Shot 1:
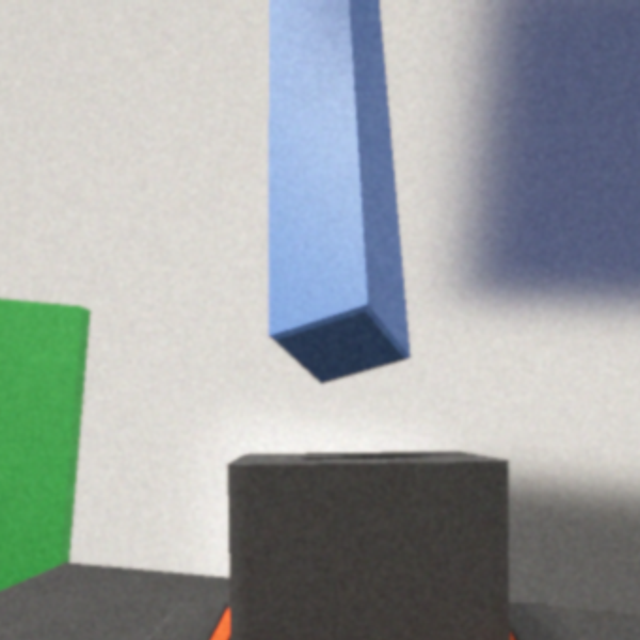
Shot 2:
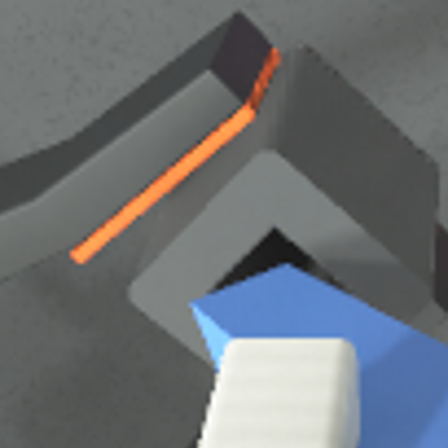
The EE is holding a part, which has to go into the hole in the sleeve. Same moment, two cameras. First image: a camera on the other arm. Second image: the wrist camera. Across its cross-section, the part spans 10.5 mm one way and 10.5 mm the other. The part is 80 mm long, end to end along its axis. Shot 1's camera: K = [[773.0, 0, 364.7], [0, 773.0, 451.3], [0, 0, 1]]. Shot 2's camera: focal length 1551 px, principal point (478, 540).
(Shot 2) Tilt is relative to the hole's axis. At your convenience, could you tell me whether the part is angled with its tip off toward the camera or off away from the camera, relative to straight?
Away
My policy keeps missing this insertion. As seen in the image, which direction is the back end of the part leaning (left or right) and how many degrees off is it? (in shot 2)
Right, 12 degrees
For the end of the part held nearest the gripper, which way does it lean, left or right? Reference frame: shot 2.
right
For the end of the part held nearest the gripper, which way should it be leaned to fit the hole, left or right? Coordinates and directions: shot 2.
left
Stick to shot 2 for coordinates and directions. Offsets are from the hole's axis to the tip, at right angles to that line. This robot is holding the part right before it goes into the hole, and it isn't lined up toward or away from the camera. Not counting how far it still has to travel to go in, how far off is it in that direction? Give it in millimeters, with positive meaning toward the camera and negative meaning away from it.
+1 mm
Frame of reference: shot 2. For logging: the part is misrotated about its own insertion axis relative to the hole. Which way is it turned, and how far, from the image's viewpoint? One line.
clockwise 29 degrees
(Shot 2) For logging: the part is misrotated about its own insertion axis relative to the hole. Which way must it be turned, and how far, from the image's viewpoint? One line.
counterclockwise 29 degrees
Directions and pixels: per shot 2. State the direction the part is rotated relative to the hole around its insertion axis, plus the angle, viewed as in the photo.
clockwise, 29°
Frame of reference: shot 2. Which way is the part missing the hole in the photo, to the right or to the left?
It's missing it to the left.
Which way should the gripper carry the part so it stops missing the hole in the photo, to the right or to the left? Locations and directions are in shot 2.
It should carry it to the right.
